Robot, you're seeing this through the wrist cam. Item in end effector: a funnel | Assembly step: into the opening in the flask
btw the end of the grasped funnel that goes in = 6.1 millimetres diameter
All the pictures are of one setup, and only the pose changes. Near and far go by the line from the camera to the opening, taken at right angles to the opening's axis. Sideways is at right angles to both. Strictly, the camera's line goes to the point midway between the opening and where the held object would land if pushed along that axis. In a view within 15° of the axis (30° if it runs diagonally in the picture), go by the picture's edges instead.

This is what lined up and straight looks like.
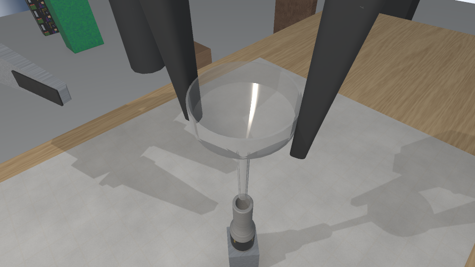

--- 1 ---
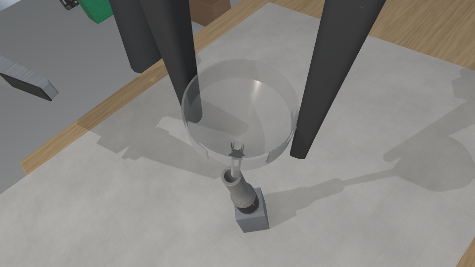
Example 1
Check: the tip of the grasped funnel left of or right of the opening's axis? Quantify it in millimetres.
3 mm right
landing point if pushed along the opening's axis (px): (235, 174)

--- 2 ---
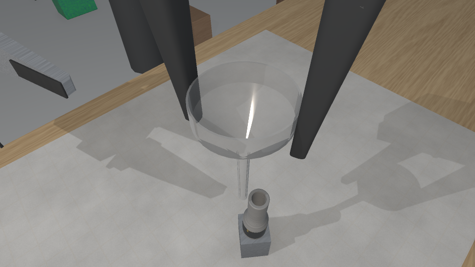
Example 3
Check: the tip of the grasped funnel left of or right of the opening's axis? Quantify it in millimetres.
9 mm left
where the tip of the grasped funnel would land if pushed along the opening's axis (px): (242, 198)

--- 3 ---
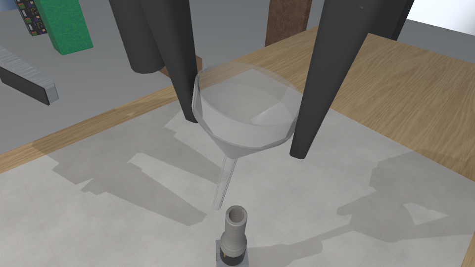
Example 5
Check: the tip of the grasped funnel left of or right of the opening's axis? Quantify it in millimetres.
11 mm left
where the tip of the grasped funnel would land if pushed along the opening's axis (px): (216, 212)

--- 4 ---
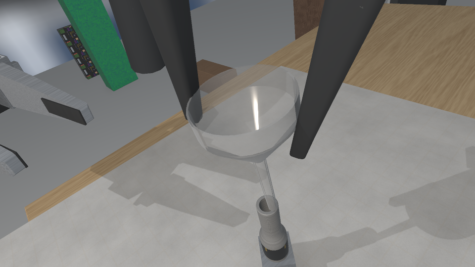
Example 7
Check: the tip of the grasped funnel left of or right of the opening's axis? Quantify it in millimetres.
3 mm right
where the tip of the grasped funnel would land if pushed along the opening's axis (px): (273, 208)

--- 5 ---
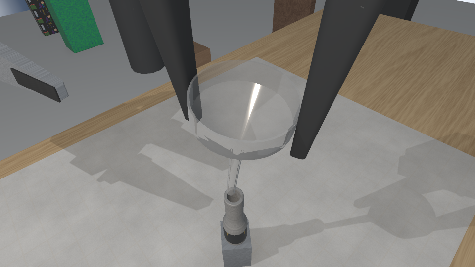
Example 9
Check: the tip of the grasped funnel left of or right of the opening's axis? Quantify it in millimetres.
2 mm left
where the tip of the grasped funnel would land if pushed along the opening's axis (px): (231, 200)

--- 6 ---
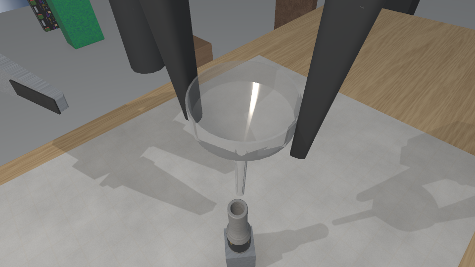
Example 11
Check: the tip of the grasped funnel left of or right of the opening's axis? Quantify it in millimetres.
2 mm right
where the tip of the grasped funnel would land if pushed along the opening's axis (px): (240, 202)

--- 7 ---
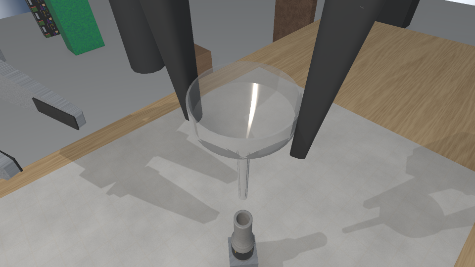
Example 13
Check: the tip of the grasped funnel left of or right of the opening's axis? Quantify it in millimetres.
0 mm
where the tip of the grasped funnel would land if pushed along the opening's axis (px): (242, 217)
